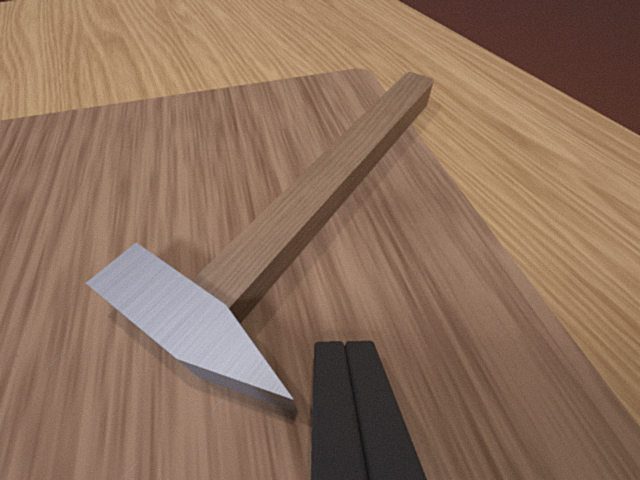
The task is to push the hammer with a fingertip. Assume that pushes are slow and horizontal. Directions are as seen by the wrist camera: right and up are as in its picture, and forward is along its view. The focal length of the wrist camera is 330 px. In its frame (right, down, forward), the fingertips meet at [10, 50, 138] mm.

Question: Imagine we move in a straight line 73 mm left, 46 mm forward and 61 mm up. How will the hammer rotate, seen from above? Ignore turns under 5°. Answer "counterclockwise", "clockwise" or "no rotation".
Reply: counterclockwise
